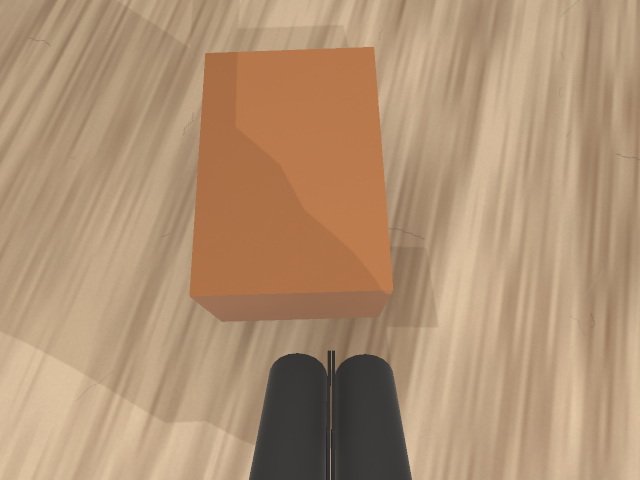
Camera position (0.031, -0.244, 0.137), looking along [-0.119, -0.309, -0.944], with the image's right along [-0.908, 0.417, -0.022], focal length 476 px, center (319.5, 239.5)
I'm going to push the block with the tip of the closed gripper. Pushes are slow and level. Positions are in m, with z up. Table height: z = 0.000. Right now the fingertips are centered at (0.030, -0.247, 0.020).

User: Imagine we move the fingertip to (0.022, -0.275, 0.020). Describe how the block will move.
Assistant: It slides along with almost no turn.

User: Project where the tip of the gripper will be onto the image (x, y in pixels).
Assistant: (310, 273)

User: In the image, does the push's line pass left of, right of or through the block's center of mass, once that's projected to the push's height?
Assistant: Through it
